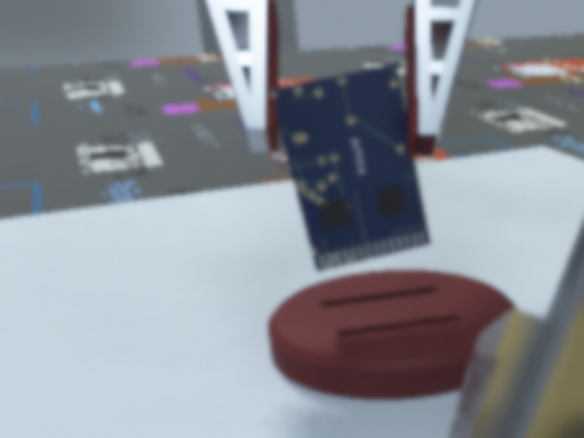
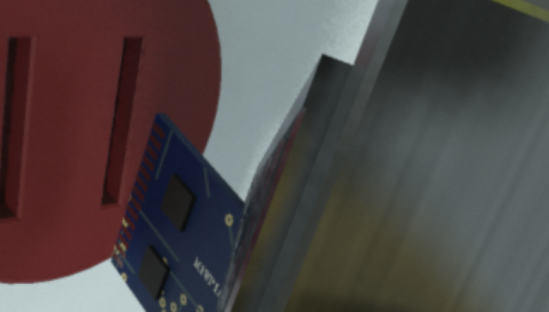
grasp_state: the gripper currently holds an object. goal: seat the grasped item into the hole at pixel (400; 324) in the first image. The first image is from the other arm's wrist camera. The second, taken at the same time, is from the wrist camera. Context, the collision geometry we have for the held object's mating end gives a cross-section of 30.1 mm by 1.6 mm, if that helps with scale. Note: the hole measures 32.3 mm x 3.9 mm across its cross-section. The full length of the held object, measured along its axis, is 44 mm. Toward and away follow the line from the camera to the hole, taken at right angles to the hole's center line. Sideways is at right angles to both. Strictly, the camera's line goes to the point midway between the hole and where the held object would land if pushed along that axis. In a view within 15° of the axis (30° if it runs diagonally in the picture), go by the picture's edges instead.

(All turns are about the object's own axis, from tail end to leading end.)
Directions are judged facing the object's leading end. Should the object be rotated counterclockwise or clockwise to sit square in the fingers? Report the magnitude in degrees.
9 degrees counterclockwise
